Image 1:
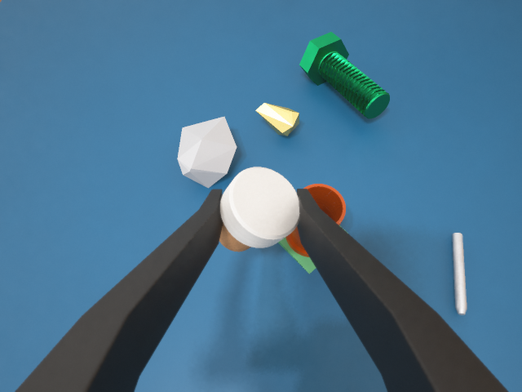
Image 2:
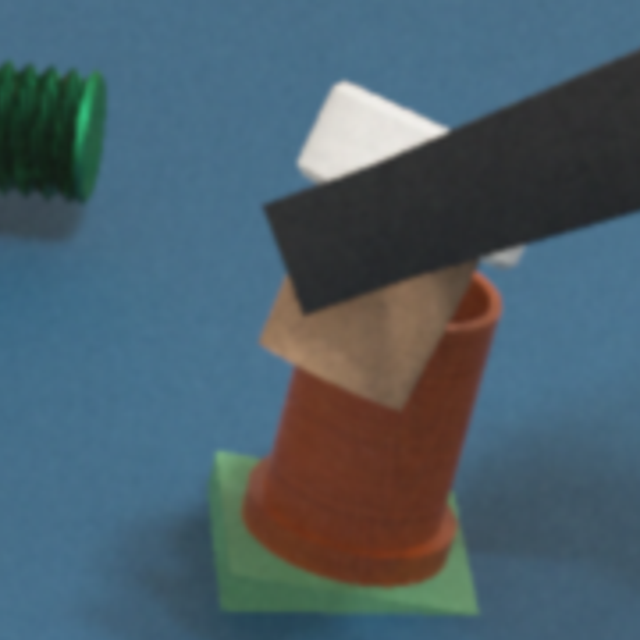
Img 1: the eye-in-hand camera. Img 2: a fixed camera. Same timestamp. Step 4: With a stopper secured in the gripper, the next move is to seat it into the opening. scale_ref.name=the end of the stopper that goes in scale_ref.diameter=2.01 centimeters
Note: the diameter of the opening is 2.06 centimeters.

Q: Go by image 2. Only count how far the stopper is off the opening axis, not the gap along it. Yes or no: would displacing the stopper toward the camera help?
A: No

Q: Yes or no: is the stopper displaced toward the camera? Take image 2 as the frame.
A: Yes

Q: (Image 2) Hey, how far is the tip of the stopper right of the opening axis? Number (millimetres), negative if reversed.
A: -6.7

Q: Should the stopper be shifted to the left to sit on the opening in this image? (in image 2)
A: No

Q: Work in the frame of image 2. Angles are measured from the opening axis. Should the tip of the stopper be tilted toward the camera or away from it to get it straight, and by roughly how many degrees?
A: Away from the camera, 22°
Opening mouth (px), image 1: [320, 206]
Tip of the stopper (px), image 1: [236, 230]
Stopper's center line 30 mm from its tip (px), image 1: [265, 202]
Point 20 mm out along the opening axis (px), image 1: [328, 185]
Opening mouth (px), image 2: [411, 284]
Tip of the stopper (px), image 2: [330, 375]
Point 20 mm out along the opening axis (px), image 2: [450, 142]
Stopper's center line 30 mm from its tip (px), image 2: [440, 143]
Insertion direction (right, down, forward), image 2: [-0.24, 0.89, 0.39]
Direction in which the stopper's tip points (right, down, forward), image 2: [-0.43, 0.90, 0.01]
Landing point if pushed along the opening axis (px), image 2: [322, 405]
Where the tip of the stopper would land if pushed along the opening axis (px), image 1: [236, 233]

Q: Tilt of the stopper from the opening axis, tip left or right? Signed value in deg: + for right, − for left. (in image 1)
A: -24
